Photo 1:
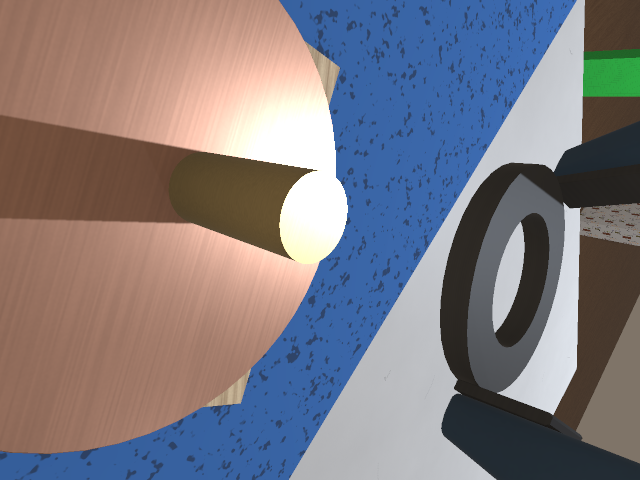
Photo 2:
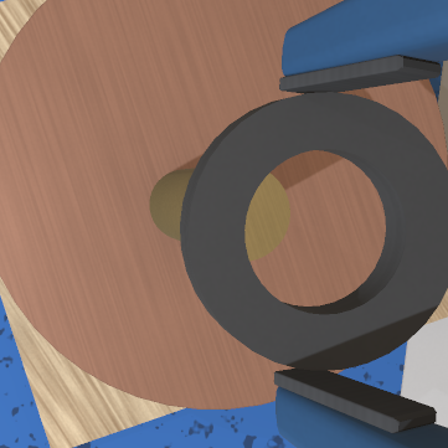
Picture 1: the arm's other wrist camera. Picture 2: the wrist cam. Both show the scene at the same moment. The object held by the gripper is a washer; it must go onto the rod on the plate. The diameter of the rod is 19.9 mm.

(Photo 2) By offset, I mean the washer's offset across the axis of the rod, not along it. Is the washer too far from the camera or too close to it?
Too close to the camera, by 4.5 mm.
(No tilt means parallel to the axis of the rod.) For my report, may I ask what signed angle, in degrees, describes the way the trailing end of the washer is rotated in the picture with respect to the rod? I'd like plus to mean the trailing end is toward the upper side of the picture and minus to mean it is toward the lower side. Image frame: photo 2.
-2°
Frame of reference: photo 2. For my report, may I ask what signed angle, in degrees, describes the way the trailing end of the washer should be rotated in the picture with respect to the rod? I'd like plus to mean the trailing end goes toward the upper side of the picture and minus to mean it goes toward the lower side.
+2°
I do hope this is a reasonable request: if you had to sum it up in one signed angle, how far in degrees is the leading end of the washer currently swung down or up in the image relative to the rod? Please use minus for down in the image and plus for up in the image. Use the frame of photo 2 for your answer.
+2°
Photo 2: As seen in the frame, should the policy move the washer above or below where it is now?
Above
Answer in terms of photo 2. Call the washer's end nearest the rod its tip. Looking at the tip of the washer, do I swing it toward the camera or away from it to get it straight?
Away
